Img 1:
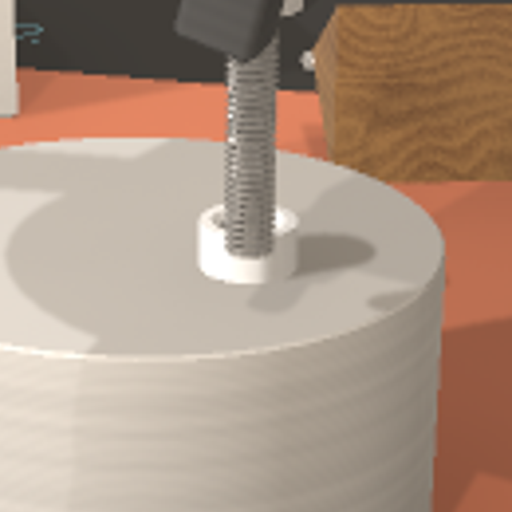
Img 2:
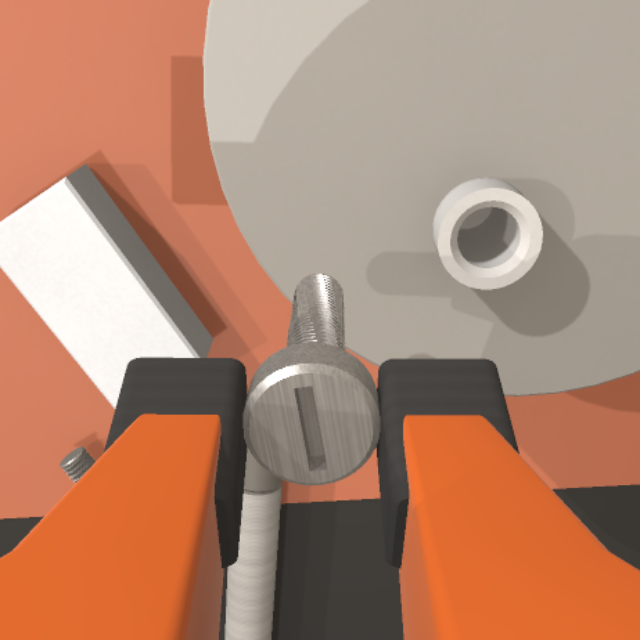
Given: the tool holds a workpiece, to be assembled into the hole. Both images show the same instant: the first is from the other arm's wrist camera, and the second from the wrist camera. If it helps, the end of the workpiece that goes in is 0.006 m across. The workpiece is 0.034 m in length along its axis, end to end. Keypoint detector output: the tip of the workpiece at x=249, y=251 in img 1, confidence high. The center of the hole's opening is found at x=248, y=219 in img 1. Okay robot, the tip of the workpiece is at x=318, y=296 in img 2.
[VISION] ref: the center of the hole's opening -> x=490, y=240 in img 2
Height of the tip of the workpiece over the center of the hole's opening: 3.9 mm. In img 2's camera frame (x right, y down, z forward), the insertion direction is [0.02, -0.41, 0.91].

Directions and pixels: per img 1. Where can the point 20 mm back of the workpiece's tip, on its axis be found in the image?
x=251, y=81
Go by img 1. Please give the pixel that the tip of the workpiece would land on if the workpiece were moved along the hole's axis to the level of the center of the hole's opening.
x=249, y=282
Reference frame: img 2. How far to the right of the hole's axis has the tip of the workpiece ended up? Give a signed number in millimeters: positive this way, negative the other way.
-21.2
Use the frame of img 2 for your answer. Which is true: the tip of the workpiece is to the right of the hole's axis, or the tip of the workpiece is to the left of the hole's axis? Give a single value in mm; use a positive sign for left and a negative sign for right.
+21.2
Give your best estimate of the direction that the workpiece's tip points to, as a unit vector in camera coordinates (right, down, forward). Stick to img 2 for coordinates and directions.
[0.02, -0.41, 0.91]
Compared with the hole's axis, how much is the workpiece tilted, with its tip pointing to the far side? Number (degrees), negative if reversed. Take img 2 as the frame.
0
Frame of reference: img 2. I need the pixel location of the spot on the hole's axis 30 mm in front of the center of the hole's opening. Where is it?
x=548, y=331
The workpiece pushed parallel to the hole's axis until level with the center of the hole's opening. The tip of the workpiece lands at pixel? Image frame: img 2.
x=319, y=285
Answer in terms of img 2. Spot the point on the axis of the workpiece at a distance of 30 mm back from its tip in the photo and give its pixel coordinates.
x=312, y=410
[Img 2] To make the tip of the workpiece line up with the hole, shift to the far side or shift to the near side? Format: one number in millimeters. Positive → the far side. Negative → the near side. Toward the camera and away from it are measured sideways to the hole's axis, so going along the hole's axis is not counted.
0.0
